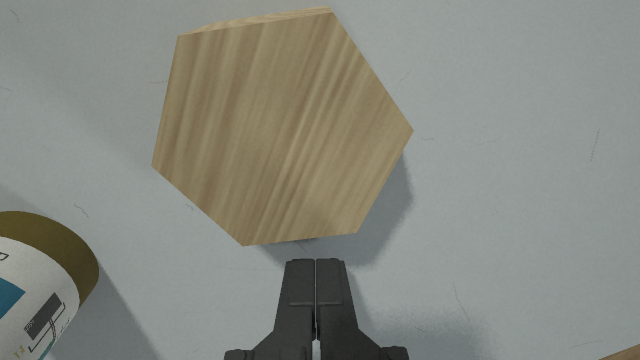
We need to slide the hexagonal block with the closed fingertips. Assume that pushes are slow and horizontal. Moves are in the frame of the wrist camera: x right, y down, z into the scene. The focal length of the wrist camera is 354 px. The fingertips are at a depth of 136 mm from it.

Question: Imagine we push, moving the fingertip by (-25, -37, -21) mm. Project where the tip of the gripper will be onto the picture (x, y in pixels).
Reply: (236, 181)

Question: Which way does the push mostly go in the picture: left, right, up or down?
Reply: up

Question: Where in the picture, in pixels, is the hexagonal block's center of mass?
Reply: (284, 127)

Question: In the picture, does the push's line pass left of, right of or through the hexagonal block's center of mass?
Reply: Left of it

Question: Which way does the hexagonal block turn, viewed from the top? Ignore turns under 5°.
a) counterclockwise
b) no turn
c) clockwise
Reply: c
